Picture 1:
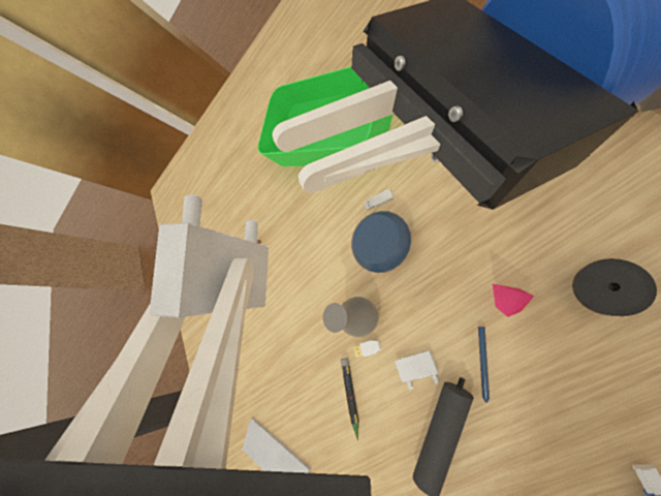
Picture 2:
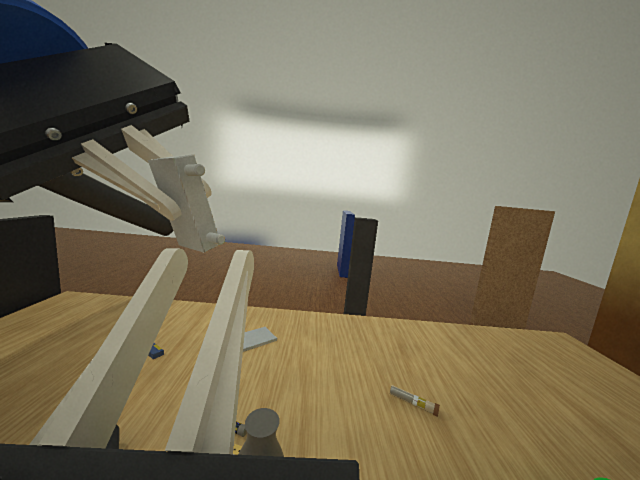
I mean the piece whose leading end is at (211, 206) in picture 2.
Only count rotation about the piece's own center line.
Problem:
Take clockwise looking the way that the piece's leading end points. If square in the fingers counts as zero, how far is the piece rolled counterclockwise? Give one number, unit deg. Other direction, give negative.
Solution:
15
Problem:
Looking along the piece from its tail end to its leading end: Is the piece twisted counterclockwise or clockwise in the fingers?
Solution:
counterclockwise
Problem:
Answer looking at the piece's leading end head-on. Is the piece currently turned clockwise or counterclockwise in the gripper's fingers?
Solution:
clockwise
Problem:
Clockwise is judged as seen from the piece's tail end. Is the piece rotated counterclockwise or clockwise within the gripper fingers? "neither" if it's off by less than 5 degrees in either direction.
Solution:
counterclockwise
